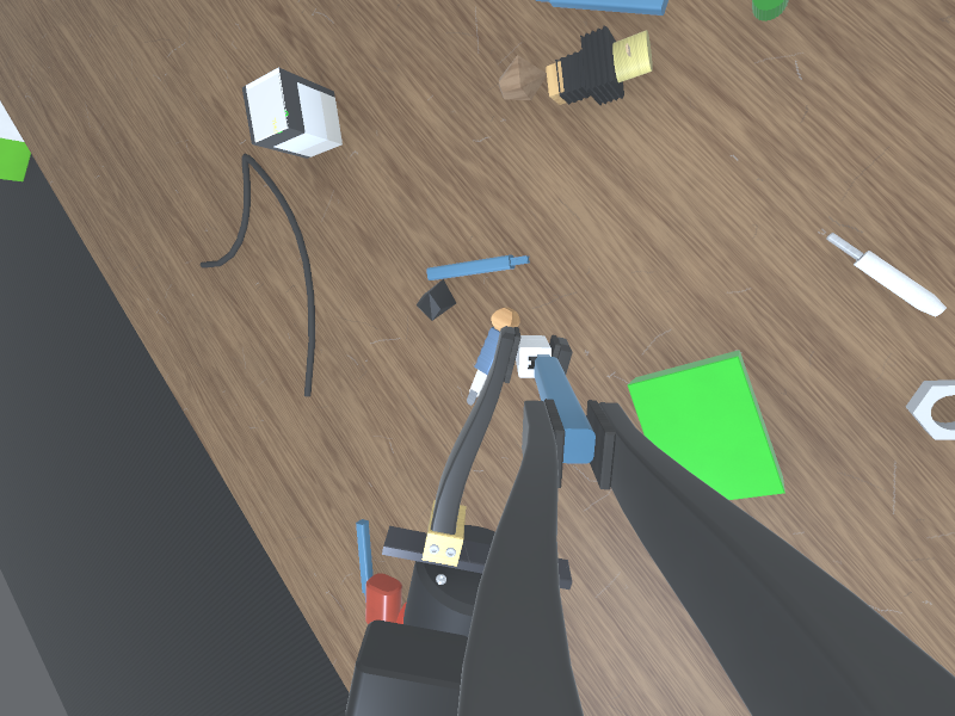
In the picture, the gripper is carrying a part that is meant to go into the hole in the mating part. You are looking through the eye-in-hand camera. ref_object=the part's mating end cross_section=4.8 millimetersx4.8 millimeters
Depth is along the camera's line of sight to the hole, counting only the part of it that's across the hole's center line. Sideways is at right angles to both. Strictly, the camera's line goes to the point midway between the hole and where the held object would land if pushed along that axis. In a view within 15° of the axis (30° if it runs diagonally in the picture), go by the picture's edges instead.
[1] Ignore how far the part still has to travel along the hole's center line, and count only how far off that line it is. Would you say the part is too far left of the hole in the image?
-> No

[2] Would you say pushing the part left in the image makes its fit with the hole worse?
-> No

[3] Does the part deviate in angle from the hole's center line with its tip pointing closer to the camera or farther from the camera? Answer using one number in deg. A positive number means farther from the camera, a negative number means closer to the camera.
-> 0

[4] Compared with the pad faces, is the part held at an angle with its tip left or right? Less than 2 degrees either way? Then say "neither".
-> neither

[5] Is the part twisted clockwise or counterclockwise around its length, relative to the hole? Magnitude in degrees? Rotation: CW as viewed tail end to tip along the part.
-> 0 degrees

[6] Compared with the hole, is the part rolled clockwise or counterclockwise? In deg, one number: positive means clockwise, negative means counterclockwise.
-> 0

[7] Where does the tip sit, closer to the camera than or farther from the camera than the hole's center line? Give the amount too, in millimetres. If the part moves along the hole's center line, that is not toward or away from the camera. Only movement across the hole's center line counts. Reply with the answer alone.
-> 0.7 mm closer

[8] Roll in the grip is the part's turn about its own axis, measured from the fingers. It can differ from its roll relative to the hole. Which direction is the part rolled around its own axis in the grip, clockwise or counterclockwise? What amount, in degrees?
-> 0 degrees

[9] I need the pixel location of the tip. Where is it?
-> [542, 359]

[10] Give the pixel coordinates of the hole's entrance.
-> [534, 362]

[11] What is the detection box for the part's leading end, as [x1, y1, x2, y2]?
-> [536, 353, 549, 365]

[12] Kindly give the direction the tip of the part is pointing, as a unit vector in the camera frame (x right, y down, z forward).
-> [0.03, -0.26, 0.96]

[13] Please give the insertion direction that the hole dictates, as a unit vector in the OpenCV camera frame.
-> [0.03, -0.26, 0.96]

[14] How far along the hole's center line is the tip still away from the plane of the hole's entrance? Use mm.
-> 2.2 mm

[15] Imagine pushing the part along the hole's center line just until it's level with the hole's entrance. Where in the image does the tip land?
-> [542, 358]
